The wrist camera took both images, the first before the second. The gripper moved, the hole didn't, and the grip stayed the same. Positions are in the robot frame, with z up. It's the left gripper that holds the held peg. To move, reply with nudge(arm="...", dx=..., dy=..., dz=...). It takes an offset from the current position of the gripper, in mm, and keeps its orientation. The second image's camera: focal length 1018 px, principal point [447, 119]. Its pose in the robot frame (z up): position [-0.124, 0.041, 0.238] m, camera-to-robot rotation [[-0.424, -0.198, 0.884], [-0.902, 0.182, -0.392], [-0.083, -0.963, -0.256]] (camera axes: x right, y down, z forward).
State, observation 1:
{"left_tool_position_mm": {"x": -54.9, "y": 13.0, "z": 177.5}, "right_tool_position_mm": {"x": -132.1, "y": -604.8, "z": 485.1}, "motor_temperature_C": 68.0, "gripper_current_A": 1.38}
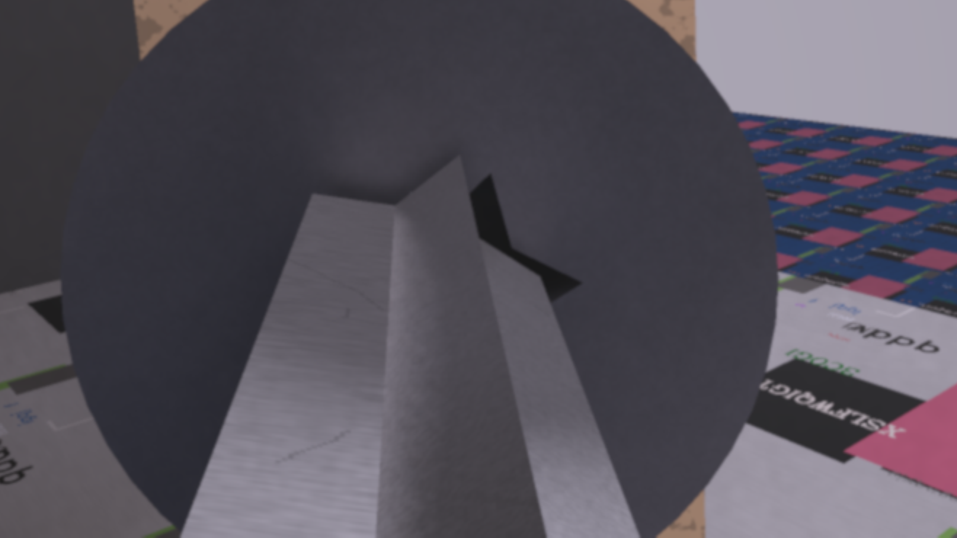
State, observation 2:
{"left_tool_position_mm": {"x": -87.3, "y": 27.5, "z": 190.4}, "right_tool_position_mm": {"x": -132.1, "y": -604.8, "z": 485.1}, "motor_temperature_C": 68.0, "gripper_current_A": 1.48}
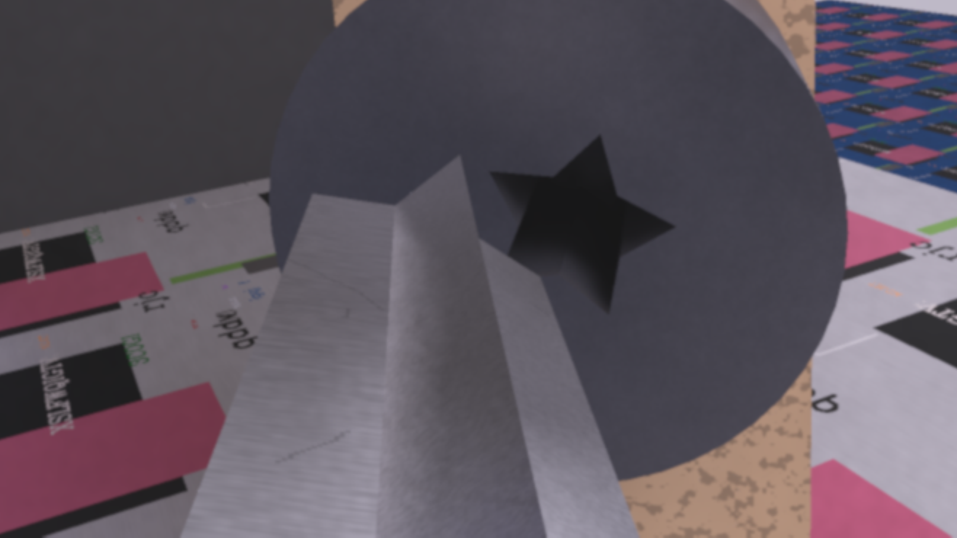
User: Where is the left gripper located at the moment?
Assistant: {"x": -87.3, "y": 27.5, "z": 190.4}

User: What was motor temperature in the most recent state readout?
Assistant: 68.0 C

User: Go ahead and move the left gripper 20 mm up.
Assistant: nudge(arm="left", dx=0.0, dy=0.0, dz=20.0)
